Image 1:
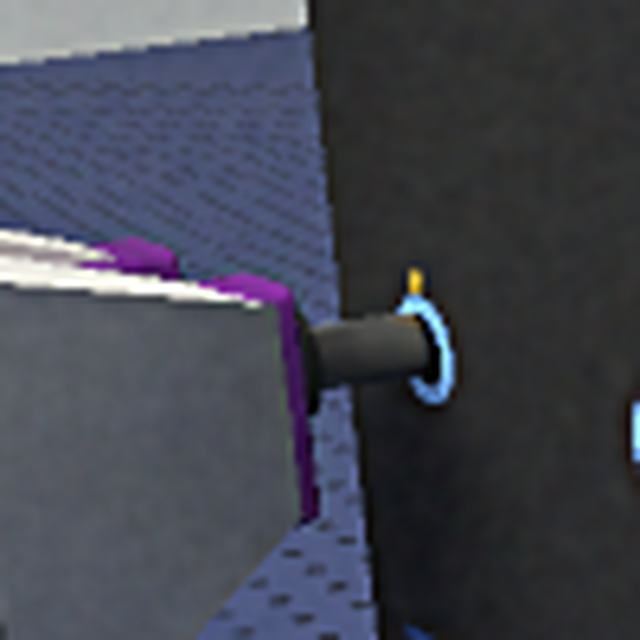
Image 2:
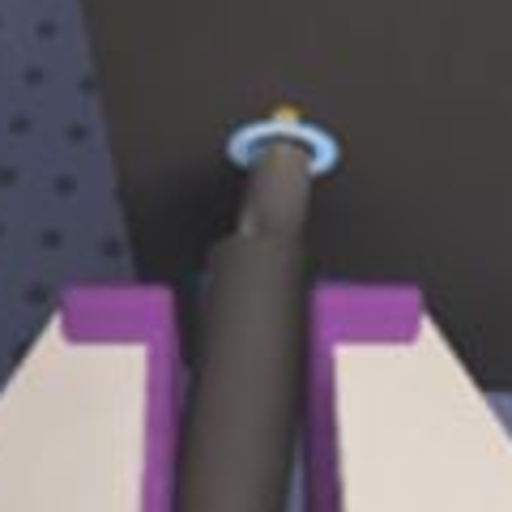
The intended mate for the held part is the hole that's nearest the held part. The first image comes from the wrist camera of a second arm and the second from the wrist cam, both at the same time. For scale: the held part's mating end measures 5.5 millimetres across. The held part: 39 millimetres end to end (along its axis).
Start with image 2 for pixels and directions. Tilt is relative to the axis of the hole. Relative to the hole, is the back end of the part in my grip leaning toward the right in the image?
No
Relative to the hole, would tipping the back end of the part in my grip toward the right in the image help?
Yes
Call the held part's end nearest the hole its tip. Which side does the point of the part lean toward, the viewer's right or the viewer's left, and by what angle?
The viewer's right, 4.2°
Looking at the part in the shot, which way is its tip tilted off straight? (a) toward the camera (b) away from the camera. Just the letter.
b
